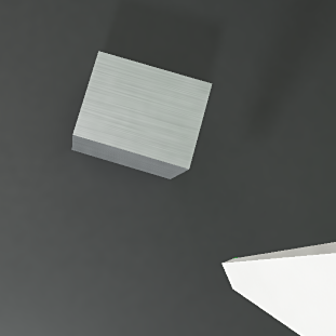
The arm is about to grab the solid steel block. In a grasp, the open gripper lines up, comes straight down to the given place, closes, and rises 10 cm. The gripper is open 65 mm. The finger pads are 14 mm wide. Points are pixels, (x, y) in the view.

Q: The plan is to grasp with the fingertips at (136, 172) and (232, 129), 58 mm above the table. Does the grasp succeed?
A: No
